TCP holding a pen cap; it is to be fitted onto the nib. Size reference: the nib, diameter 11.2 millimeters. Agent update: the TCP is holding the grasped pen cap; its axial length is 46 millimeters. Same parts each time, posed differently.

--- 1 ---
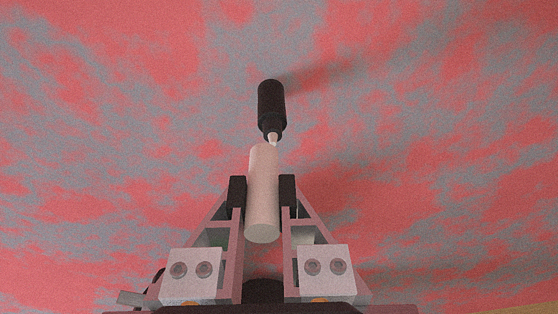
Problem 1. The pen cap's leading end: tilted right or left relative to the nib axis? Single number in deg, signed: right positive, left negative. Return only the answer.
1.5
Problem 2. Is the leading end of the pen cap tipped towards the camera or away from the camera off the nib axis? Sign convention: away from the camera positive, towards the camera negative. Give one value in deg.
0.6
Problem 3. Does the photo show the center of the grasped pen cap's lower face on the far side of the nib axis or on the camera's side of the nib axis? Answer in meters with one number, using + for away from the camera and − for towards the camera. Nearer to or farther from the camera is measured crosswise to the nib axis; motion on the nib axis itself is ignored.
-0.0031
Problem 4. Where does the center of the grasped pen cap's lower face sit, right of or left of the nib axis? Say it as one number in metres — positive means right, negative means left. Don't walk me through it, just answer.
-0.0047

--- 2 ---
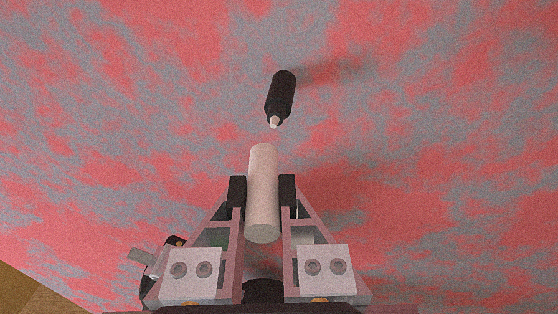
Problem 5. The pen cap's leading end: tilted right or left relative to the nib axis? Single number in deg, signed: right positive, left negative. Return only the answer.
-8.6
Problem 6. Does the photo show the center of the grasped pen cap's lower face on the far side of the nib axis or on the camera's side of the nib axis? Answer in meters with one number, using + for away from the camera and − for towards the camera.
-0.0043
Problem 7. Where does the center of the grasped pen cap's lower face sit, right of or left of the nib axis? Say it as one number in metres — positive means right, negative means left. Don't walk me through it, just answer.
-0.0013

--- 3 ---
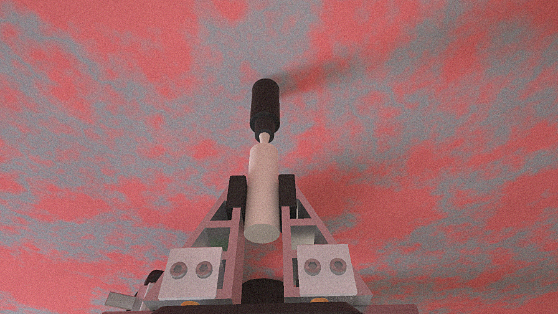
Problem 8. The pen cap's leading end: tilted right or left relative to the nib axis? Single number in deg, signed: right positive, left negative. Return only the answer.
0.0
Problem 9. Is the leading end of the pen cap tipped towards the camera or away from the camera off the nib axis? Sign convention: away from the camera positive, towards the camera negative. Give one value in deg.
0.0
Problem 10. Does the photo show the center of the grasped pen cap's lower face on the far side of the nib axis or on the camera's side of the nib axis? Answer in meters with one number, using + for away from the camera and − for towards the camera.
0.0000
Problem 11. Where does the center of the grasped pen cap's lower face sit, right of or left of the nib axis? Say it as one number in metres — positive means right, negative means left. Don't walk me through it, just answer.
0.0000

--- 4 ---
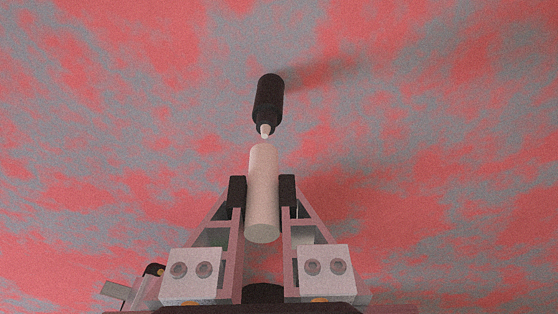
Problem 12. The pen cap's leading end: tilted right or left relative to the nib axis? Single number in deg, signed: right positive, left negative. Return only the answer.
-3.7
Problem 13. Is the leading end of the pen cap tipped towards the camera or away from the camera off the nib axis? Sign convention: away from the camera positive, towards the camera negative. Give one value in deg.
-1.6
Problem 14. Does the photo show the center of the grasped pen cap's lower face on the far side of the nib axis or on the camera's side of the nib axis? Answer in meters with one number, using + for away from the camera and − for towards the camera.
0.0041
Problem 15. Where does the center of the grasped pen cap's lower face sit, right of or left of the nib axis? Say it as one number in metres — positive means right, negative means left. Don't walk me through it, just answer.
0.0008

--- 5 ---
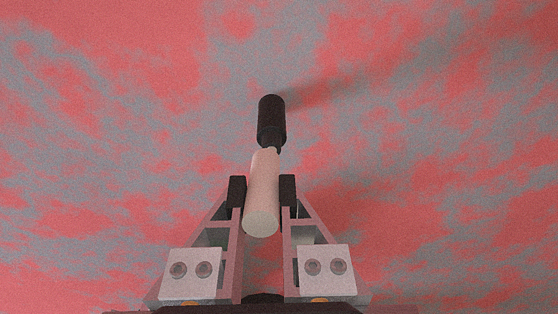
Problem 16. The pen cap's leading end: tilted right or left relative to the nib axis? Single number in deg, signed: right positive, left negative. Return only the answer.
1.9
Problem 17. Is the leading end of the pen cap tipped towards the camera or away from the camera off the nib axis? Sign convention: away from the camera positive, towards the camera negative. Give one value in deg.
8.6
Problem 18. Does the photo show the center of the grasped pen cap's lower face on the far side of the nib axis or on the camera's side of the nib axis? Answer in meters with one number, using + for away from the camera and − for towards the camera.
-0.0010
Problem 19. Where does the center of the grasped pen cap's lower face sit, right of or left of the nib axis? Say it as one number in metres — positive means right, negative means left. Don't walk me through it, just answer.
-0.0028
